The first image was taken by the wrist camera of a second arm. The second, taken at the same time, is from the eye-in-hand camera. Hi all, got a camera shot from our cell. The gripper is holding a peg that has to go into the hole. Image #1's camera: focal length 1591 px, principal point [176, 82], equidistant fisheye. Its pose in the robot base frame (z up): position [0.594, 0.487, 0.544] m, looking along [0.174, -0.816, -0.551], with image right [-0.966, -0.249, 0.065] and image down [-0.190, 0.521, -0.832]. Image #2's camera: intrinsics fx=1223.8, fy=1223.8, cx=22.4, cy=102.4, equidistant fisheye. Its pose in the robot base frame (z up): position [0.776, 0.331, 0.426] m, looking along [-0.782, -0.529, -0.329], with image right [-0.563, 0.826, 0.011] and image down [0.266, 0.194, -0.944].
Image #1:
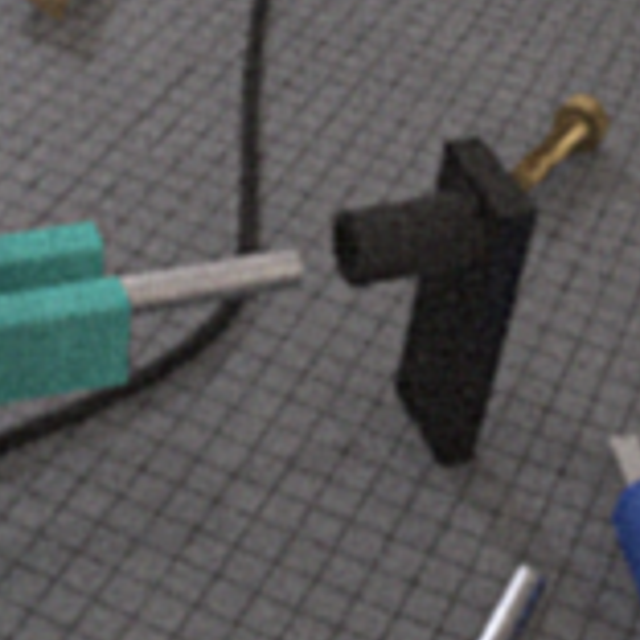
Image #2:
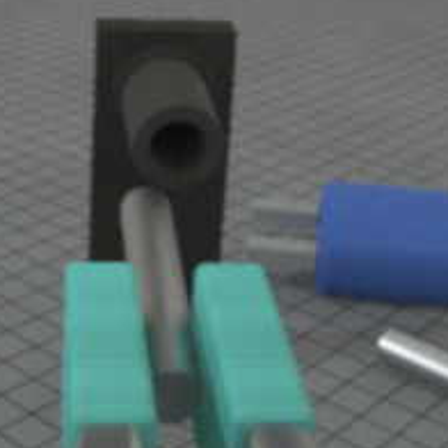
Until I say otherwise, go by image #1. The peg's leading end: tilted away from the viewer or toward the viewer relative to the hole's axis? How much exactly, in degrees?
1° toward
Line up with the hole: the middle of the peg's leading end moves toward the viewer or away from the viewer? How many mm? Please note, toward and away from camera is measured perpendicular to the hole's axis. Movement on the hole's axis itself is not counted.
9.1 mm toward
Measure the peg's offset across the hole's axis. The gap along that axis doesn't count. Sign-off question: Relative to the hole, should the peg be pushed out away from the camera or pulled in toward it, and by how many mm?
In toward the camera, 9.1 mm
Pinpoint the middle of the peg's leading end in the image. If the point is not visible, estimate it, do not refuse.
[295, 268]
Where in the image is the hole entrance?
[346, 249]
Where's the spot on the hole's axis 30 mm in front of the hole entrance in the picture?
[198, 276]
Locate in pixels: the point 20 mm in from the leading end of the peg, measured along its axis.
[197, 284]
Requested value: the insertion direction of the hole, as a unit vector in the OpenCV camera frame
[0.94, -0.13, 0.30]
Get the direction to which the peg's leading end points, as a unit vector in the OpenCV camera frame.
[0.95, -0.12, 0.29]
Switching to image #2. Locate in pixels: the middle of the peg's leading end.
[145, 209]
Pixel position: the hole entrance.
[178, 148]
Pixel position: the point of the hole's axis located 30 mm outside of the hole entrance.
[199, 226]
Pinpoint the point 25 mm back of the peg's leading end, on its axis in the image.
[156, 283]
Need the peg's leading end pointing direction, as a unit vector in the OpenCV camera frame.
[0.03, -0.33, 0.94]
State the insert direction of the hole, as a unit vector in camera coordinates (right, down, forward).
[0.02, -0.33, 0.94]
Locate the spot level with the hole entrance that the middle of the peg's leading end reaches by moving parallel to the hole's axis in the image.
[142, 190]
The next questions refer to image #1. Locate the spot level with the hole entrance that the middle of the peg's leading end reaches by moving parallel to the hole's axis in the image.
[330, 261]
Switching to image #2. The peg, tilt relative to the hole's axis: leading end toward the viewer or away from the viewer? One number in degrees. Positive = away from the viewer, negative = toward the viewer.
0
